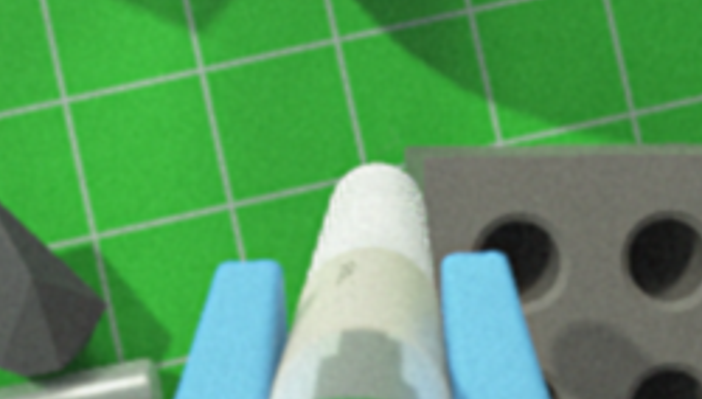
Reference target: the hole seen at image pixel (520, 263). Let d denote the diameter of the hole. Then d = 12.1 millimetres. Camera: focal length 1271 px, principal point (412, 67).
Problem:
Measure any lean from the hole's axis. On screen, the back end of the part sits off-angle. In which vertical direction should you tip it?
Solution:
Up
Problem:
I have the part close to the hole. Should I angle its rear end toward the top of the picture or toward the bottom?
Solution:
Top
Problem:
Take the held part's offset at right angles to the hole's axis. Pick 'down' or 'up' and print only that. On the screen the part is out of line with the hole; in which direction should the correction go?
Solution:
down
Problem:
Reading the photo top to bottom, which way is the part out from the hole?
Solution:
Toward the top
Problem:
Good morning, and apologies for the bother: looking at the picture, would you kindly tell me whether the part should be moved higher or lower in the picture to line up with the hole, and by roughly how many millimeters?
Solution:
Lower, by 10.0 mm
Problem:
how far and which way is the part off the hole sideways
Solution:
21.1 mm left
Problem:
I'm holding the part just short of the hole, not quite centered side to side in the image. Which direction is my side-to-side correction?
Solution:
Rightward.
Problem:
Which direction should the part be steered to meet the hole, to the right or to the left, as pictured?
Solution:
It should be steered to the right.
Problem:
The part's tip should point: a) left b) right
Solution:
a
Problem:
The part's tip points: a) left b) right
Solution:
b
